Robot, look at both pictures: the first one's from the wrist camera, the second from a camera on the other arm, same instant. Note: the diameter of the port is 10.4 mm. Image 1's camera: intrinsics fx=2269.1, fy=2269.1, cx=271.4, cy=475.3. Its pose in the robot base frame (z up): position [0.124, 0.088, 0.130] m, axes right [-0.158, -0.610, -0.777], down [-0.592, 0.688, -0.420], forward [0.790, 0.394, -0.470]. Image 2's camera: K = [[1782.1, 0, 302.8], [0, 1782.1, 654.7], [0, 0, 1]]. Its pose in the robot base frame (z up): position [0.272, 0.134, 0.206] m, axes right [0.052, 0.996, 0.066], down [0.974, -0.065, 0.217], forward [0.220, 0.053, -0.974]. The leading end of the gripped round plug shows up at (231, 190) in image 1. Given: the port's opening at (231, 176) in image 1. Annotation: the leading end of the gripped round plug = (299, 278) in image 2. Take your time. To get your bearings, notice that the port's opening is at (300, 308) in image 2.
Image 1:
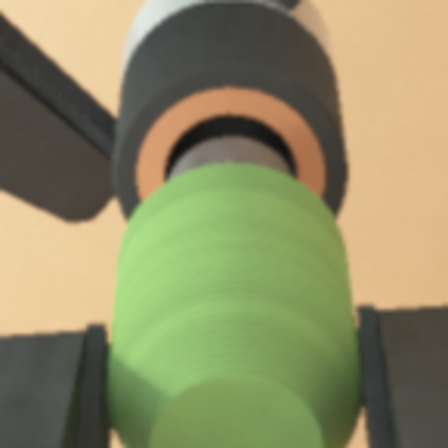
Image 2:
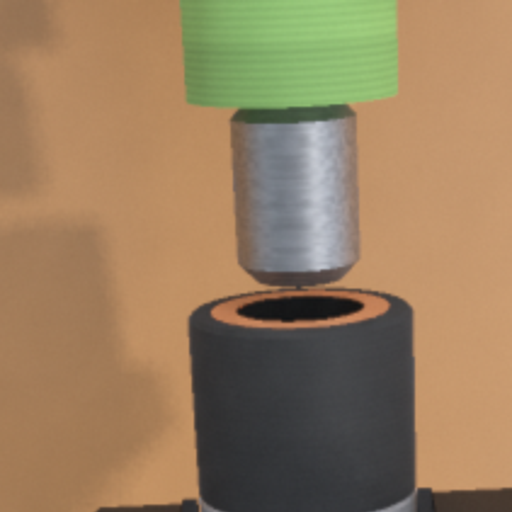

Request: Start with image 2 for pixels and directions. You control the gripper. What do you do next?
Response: It's lined up and straight, so slide it straight in.
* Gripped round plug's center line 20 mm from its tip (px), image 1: (233, 308)
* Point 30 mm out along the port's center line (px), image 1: (234, 359)
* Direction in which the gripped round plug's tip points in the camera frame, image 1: [-0.02, -0.51, 0.86]
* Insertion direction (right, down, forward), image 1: [-0.02, -0.51, 0.86]
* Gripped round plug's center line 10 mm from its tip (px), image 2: (294, 150)
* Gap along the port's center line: 2.4 mm
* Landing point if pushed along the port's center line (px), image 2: (301, 308)
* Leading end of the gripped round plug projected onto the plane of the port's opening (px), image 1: (231, 177)

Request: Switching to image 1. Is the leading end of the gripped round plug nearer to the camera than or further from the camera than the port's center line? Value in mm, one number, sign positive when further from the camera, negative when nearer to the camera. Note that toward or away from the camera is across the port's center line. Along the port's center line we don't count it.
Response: 0.1

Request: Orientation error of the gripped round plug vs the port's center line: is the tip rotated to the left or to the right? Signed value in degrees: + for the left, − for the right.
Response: 0
